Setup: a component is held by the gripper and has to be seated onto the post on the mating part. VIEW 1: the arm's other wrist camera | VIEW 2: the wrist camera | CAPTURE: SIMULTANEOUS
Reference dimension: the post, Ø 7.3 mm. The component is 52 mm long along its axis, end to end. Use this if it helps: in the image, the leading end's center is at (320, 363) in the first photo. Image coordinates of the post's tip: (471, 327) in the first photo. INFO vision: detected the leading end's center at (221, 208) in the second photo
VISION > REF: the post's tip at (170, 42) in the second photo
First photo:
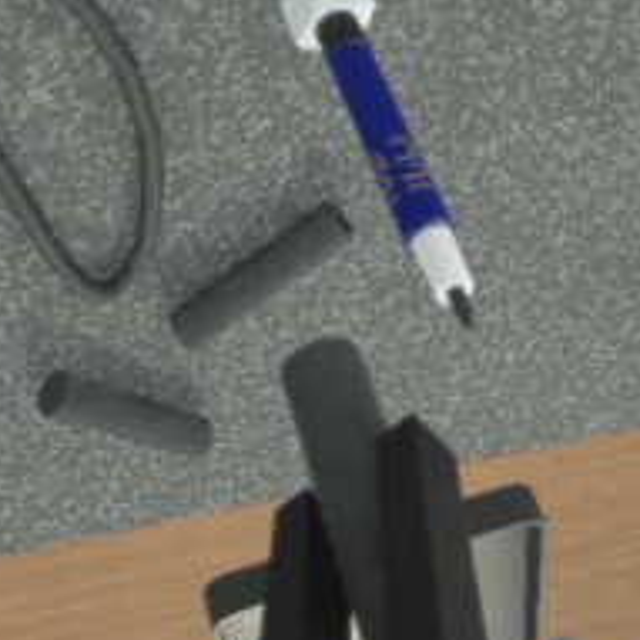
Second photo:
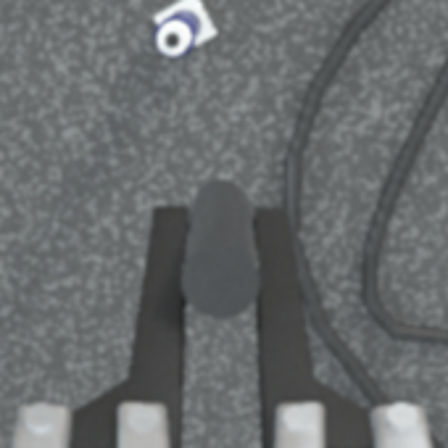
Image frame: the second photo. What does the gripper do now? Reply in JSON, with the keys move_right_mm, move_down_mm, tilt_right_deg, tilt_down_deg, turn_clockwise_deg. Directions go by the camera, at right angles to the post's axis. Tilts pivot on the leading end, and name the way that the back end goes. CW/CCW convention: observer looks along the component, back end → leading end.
{"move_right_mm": -10.4, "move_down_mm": -33.3, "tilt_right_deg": 0, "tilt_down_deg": 0, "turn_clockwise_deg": 0}
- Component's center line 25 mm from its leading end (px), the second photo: (220, 238)
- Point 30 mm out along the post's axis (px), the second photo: (162, 52)
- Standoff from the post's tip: 12.9 mm
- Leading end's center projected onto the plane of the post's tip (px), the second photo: (221, 195)
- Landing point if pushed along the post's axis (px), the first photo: (297, 295)
